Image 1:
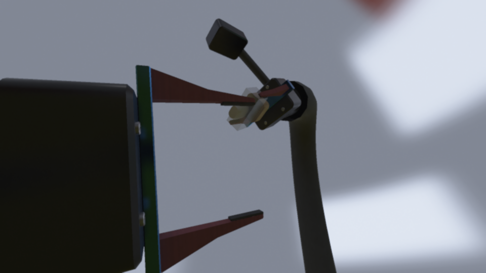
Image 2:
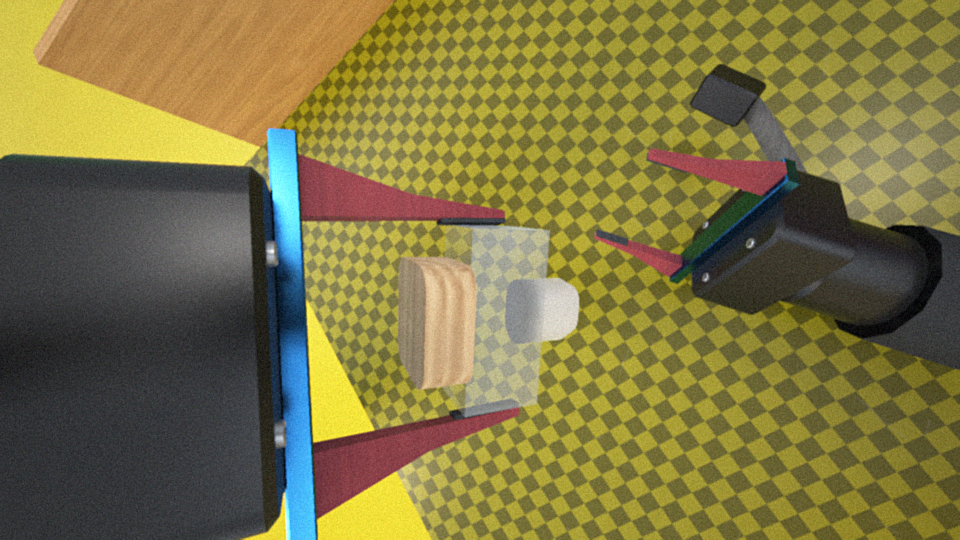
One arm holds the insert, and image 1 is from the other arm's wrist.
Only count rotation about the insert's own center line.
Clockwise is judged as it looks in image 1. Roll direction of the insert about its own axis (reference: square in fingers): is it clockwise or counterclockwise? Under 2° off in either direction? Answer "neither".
Counterclockwise

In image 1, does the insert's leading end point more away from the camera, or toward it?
Toward
